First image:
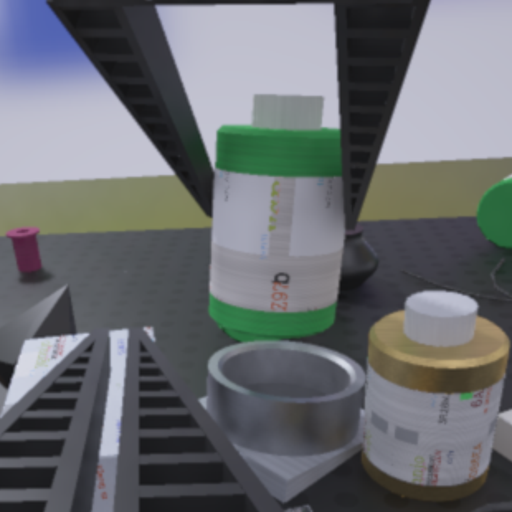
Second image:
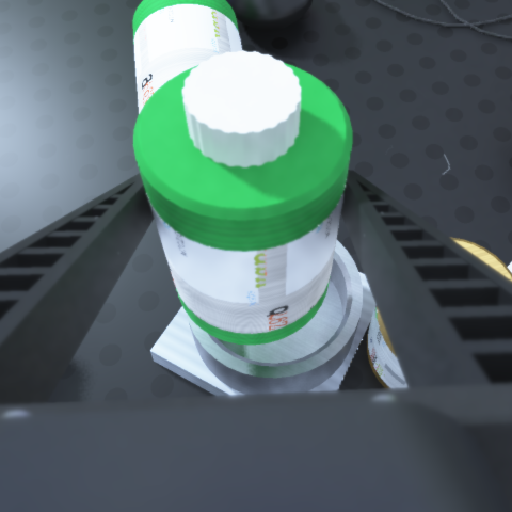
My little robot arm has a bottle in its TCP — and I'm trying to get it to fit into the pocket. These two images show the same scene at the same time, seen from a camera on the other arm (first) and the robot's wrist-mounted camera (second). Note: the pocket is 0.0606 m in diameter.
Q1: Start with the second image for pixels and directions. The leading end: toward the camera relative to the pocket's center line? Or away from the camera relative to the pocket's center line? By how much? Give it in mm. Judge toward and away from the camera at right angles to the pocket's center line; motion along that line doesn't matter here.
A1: toward, 6.4 mm
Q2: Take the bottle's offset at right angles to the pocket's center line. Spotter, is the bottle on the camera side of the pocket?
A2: Yes
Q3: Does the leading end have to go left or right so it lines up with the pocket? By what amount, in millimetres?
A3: right, 8.0 mm
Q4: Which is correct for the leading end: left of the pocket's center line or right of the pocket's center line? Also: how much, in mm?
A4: left, 8.0 mm
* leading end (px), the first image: [270, 318]
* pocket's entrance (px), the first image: [285, 368]
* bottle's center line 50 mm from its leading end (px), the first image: [279, 204]
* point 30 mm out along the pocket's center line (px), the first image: [291, 307]
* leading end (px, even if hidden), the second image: [254, 274]
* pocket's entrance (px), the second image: [275, 290]
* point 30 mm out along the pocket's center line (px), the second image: [275, 253]
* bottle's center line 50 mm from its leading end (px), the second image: [248, 195]
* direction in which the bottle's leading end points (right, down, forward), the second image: [-0.06, 0.58, 0.81]
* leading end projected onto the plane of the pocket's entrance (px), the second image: [255, 305]
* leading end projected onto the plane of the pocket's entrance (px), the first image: [266, 370]
